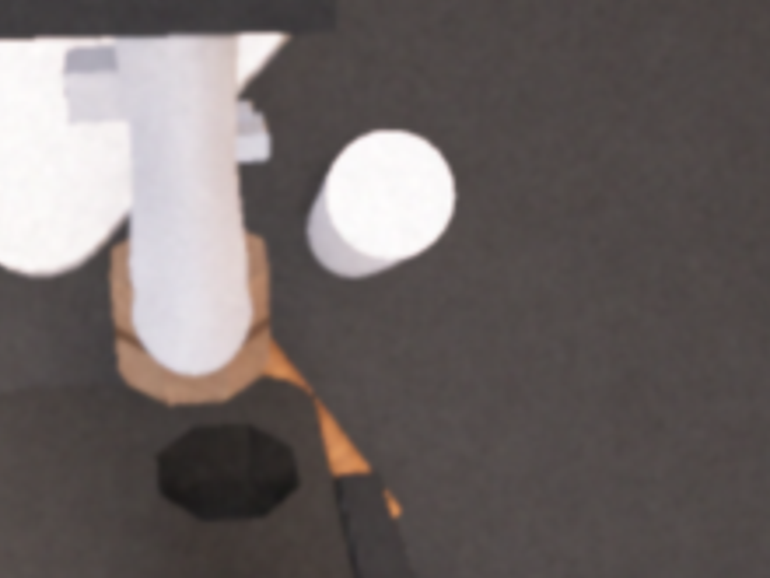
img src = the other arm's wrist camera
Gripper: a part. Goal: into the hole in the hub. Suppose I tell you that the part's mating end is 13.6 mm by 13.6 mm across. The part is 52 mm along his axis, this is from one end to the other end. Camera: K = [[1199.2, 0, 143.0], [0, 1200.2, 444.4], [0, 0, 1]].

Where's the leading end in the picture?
(193, 364)
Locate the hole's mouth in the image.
(227, 470)
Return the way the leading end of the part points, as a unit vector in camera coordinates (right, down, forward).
[0.07, 0.79, 0.61]
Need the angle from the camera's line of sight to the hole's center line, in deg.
47
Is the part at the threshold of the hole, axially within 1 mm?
No
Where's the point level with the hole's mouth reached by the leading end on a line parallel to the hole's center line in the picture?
(195, 471)
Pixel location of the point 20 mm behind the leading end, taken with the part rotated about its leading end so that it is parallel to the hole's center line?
(190, 174)
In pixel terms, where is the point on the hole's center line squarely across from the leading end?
(227, 363)
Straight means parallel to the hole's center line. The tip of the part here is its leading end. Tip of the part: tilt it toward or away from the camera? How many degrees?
Away, 4°
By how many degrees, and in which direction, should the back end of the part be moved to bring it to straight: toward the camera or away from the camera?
4°, toward the camera
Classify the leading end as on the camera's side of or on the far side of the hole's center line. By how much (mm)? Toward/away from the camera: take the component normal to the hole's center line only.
0 mm
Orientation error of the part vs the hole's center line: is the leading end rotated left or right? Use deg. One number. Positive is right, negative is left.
+2
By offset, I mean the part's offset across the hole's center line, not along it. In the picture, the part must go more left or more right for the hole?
More right
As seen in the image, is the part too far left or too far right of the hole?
Too far left
